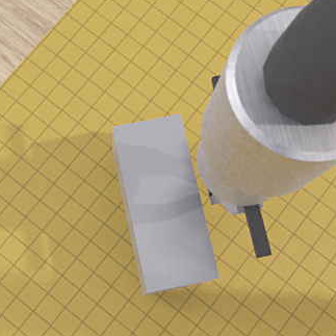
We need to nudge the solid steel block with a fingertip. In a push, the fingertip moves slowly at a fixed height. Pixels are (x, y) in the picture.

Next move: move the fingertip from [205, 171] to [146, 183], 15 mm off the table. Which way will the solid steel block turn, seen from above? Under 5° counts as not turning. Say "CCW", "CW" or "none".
CCW
